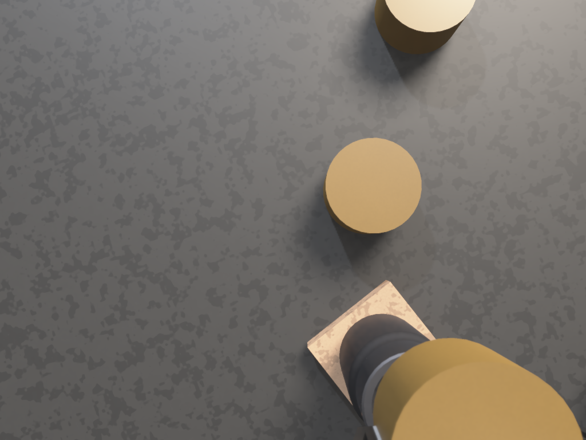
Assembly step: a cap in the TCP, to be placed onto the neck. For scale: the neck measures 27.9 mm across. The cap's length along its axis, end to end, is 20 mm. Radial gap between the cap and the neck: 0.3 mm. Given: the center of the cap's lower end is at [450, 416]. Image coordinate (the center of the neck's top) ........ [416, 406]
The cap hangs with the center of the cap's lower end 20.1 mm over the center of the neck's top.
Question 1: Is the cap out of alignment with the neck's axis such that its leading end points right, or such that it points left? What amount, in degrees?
0 degrees
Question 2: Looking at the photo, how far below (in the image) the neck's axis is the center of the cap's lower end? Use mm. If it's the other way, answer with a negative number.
-4.9
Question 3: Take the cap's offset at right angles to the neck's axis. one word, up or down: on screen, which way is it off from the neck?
up
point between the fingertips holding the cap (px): [458, 433]
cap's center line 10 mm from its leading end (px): [467, 435]
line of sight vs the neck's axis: 23 degrees
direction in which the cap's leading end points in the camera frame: [0.02, 0.04, 1.00]
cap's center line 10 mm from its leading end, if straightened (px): [467, 435]
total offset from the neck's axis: 5.6 mm
